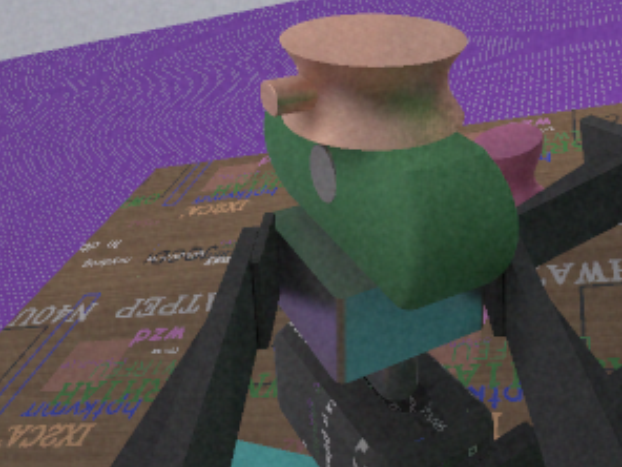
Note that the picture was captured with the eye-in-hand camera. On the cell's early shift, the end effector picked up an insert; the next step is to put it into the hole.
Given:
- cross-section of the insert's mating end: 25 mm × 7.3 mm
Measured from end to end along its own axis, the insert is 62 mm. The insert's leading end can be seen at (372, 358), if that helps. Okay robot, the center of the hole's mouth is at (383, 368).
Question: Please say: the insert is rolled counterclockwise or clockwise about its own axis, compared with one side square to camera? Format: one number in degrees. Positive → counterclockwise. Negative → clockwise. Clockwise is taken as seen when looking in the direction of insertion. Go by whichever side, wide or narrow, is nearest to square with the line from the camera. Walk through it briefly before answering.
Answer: Across its leading end, its midline runs from (356, 364) to (388, 352)
Square to the camera, that would run from (353, 358) to (391, 358)
So it's rolled about 29° counterclockwise
So: 29

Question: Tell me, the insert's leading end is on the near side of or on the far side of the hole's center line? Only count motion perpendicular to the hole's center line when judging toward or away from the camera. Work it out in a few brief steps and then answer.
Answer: Leading end at (372, 358), hole at (383, 368)
Gap along the axis ≈ 4.3 mm
Pushed straight in, it lands at (373, 379)
Its miss has a component of 9.5 px to the near side
Scale that way ≈ 3.3 px/mm
Offset = 9.5 / 3.3 = 2.9 mm
So: Near side

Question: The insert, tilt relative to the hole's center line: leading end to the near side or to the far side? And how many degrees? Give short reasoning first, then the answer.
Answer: Leading end at (372, 358)
50 mm back along its center line: (373, 108)
If it were straight, that would be at (358, 100)
The difference has a component of 7.3 px to the near side
At about 1.61 px/mm, that's 7.3 / 1.61 = 4.5 mm
Its tail end leans asin(4.5 / 50) = 5° that way, so its leading end points to the far side
So: Far side, 5 degrees

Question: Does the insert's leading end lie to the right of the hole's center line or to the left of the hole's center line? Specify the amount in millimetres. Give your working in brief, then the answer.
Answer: Leading end at (372, 358), hole at (383, 368)
Gap along the axis ≈ 4.3 mm
Pushed straight in, it lands at (373, 379)
Its miss has a component of 10.7 px left
Scale that way ≈ 5.26 px/mm
Offset = 10.7 / 5.26 = 2.0 mm
So: Left, 2.0 mm

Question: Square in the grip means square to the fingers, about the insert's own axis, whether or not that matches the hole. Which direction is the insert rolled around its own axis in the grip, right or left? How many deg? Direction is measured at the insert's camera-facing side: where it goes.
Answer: Right, 28 degrees

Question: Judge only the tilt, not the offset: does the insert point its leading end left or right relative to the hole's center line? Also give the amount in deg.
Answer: Left, 3 degrees

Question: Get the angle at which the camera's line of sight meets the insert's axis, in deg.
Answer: 51 degrees

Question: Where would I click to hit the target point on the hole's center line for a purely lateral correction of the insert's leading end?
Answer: (382, 348)
